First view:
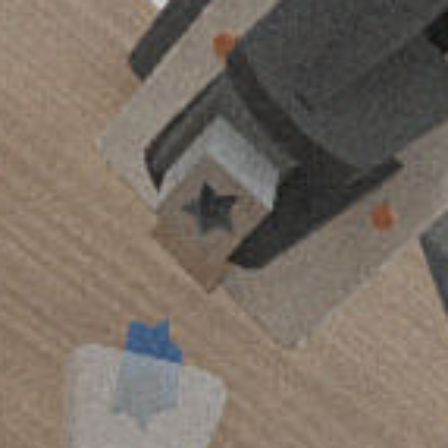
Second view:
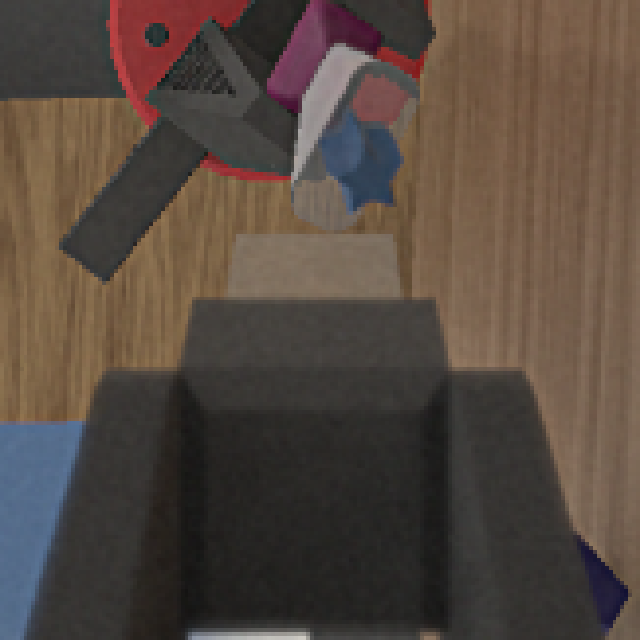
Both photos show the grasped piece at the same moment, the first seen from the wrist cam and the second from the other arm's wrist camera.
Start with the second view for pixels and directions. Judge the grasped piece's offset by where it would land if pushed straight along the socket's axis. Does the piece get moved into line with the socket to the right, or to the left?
left
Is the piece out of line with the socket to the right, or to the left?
right
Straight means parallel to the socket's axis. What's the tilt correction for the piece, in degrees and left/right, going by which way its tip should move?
4° left
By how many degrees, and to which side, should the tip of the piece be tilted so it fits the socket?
4° to the left
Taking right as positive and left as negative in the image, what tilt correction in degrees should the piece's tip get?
-4°
